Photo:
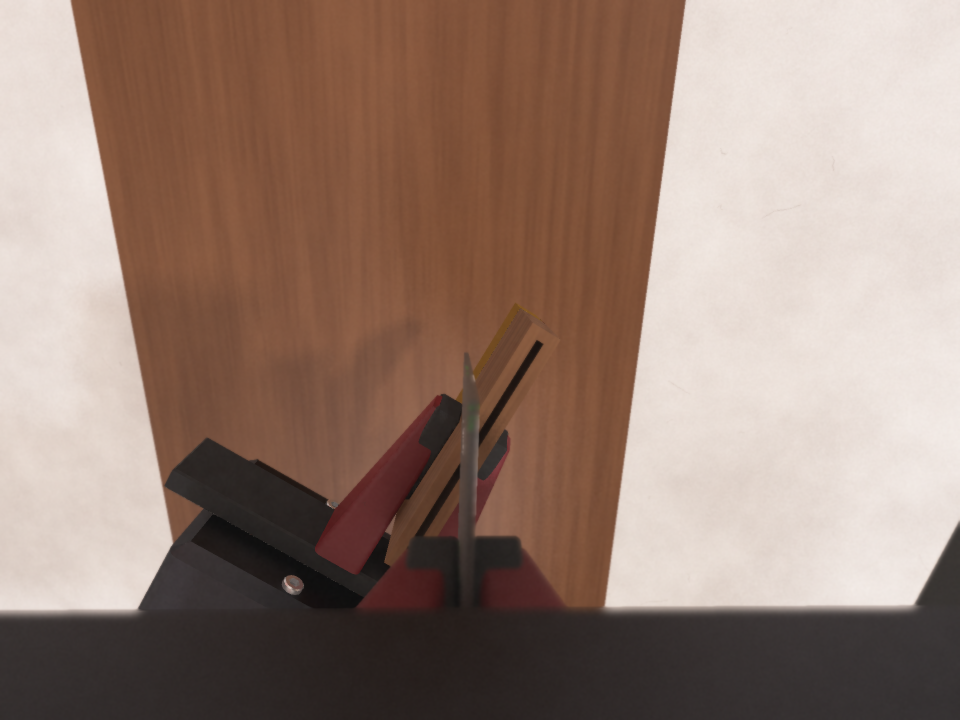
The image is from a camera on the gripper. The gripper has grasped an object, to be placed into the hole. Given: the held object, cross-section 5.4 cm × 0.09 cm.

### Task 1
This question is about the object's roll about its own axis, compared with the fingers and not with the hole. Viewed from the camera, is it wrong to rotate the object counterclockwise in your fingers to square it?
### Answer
No
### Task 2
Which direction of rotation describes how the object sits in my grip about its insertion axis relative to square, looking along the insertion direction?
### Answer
Clockwise
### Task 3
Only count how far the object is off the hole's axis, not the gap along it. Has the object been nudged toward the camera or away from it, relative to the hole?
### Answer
Away from it
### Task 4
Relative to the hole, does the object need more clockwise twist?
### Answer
Yes.
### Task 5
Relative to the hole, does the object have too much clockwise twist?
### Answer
No.
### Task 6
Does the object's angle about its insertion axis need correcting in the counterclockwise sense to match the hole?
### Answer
No.
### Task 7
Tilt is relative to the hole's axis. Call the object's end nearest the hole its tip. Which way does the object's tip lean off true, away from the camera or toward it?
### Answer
Away
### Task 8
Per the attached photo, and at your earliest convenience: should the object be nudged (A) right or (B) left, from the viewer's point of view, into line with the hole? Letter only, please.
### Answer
A
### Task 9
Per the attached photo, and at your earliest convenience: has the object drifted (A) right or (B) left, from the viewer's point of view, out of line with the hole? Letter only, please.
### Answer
B
